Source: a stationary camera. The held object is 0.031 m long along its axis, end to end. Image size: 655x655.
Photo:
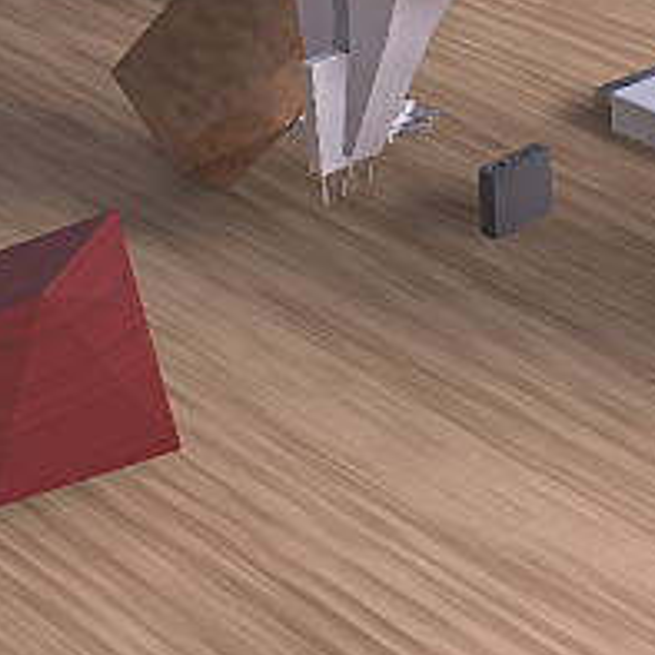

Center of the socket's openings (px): (514, 158)
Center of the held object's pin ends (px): (348, 193)
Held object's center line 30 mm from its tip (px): (335, 54)
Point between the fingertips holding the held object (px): (349, 152)
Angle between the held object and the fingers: 13°
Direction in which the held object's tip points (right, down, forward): [0.06, 0.95, 0.31]
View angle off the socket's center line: 66°
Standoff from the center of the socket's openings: 2.0 mm
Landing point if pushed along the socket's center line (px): (349, 202)
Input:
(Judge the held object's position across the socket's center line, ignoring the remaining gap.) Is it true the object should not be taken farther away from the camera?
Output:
No
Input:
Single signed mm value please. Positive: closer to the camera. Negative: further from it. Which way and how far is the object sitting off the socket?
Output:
16.2
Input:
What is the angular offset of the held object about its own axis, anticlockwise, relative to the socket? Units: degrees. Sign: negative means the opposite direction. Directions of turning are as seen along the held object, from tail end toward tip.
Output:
0
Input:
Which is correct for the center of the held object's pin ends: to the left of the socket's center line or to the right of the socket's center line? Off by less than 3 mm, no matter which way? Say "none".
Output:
Left
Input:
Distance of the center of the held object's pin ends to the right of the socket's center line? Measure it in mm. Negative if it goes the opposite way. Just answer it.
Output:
-34.2
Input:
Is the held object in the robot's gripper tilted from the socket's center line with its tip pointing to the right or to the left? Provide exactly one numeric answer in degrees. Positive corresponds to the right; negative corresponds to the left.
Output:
1
